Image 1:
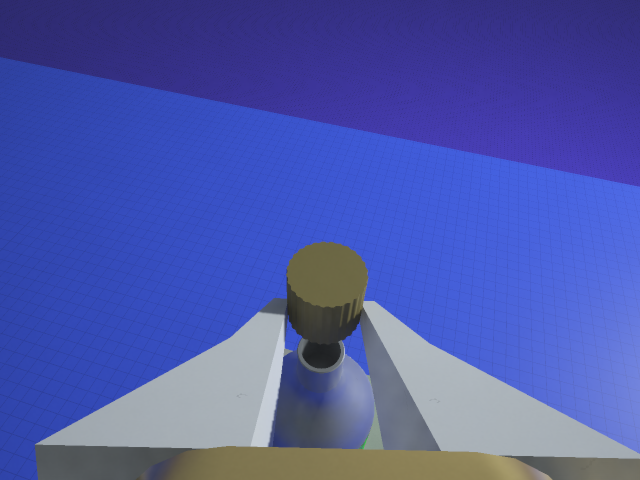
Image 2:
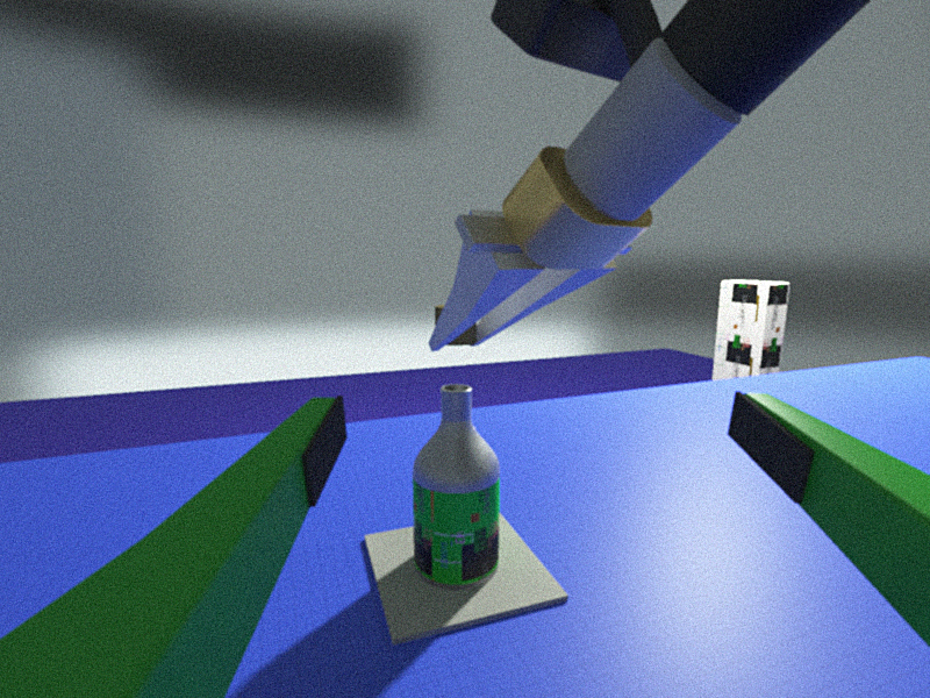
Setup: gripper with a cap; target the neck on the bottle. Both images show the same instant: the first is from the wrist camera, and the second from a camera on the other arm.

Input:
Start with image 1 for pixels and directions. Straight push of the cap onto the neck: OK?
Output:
Yes. It's lined up and straight, so guide it straight on.
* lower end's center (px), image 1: (324, 311)
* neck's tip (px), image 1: (321, 350)
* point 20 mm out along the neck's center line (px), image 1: (323, 325)
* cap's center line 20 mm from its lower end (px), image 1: (326, 278)
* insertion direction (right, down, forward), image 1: [-0.04, 0.66, 0.75]
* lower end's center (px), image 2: (455, 342)
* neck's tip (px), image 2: (456, 387)
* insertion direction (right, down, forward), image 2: [0.00, 0.98, 0.18]
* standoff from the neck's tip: 30.0 mm
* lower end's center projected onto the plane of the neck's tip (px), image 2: (456, 387)
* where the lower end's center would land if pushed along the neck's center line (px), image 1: (320, 350)
